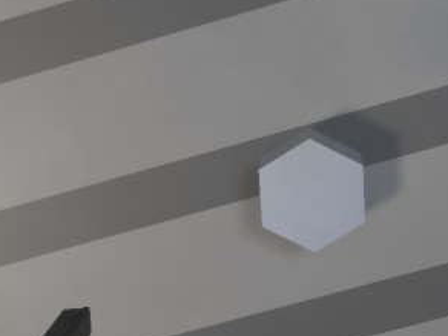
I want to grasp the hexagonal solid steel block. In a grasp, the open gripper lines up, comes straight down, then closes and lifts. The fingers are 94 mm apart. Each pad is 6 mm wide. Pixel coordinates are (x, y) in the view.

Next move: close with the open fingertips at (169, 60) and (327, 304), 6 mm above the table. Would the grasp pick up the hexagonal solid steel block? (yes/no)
no
